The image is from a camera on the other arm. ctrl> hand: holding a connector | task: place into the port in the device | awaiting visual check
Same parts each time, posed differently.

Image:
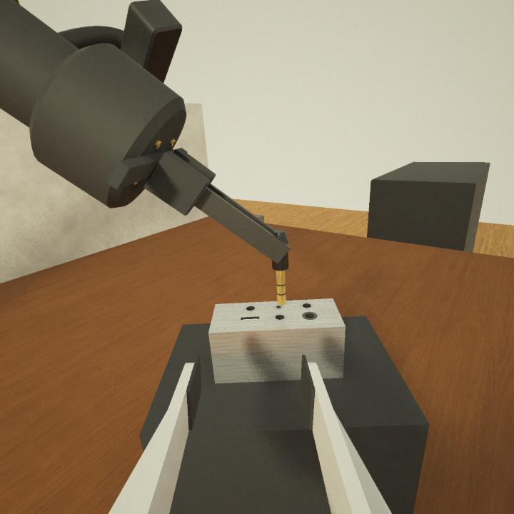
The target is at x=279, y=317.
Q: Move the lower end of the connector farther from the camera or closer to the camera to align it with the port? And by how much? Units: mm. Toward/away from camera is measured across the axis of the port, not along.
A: closer, 1.9 mm

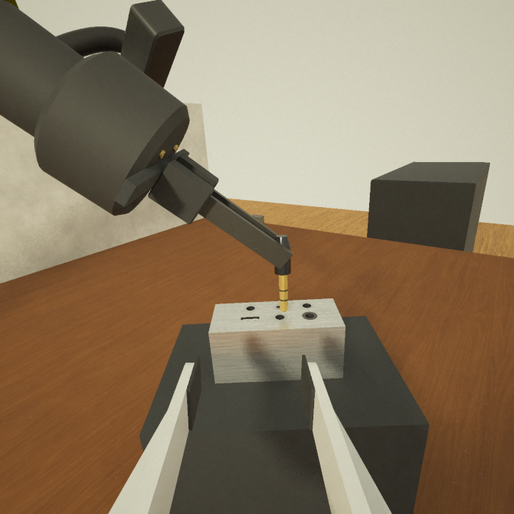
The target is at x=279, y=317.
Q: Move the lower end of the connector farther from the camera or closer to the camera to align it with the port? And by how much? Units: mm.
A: 0.0 mm

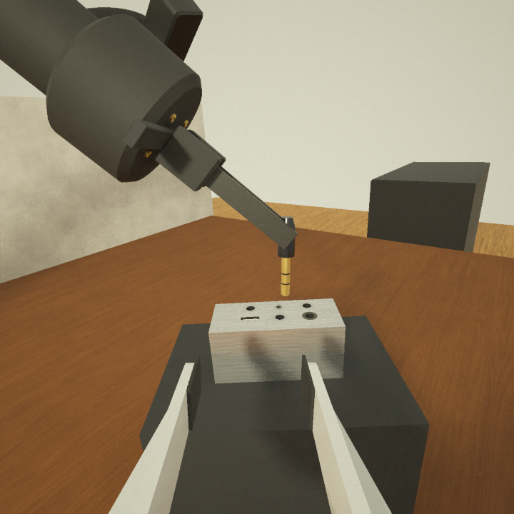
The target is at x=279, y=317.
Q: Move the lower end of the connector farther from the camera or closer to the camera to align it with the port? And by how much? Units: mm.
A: farther, 0.8 mm

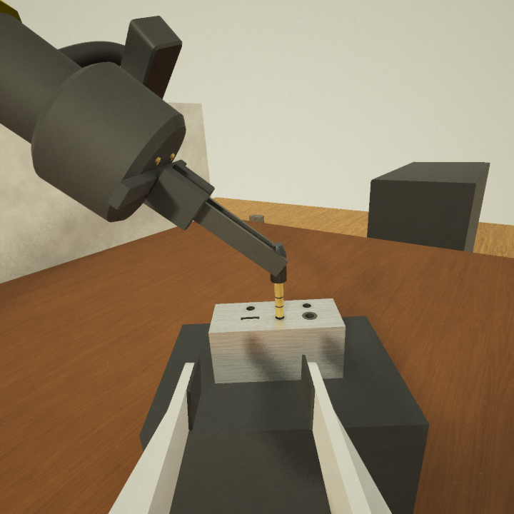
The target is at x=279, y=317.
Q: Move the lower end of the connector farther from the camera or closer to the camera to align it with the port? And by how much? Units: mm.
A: 0.0 mm

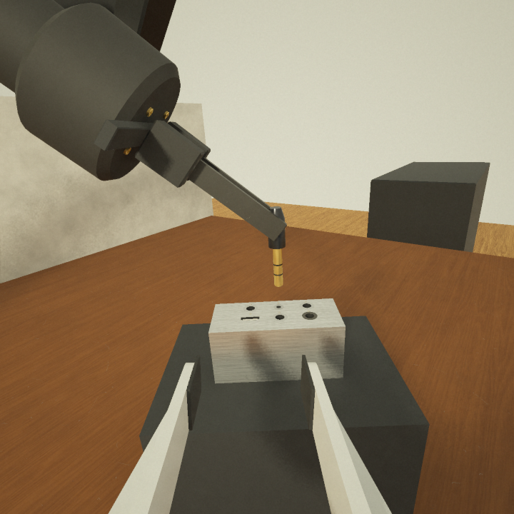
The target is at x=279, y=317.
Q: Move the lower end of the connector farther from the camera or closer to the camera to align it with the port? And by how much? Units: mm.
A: closer, 0.1 mm

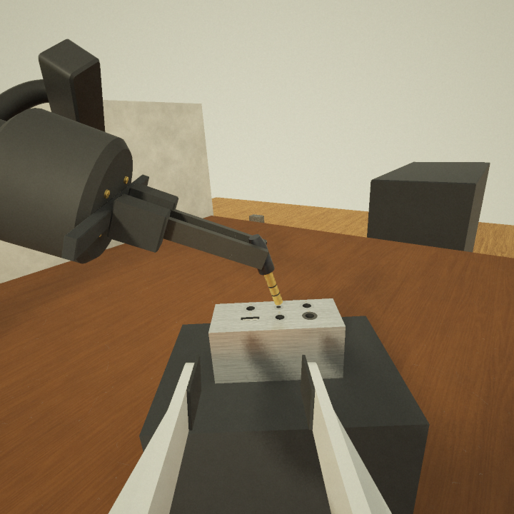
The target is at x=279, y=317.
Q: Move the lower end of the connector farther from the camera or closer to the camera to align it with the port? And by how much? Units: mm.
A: closer, 2.4 mm

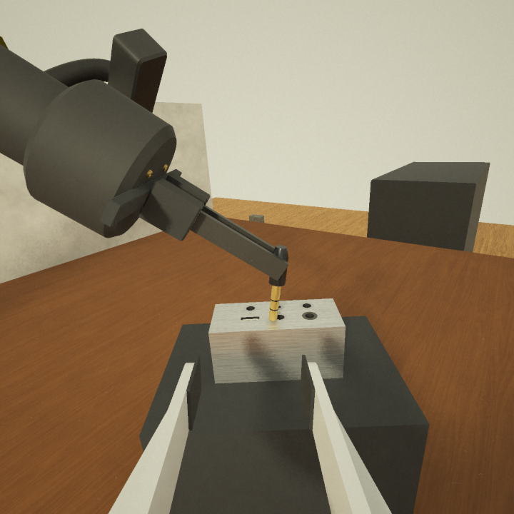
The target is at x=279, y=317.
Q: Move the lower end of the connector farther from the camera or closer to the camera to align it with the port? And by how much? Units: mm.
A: farther, 3.8 mm

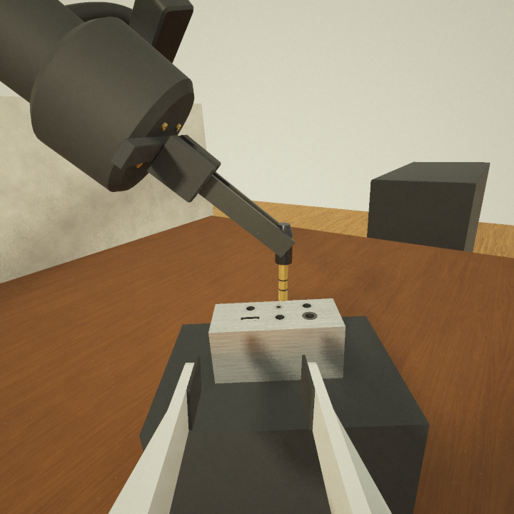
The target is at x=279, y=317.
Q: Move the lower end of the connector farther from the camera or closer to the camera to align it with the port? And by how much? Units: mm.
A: farther, 3.0 mm
